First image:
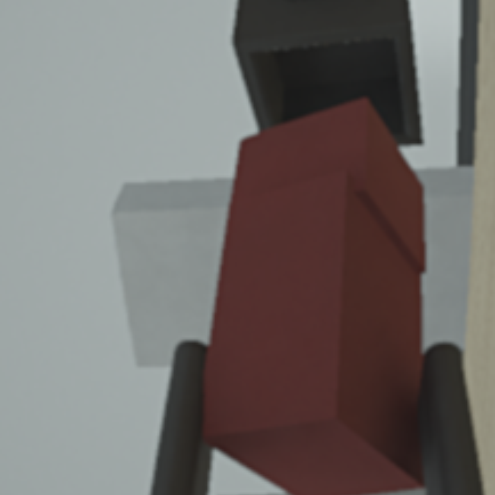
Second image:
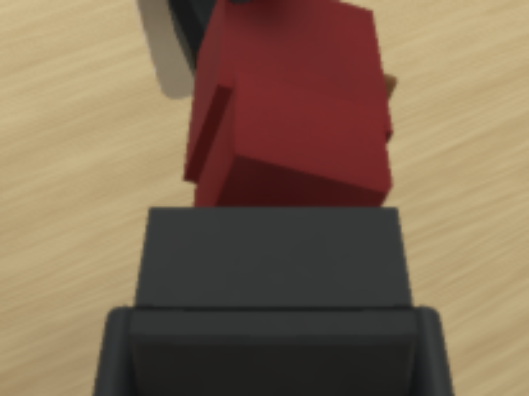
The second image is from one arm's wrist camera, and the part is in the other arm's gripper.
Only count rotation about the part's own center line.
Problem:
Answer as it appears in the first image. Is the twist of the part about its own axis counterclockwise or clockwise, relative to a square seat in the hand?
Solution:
counterclockwise
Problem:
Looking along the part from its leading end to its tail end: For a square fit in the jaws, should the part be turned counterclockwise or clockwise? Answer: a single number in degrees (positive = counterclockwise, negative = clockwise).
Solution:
+28
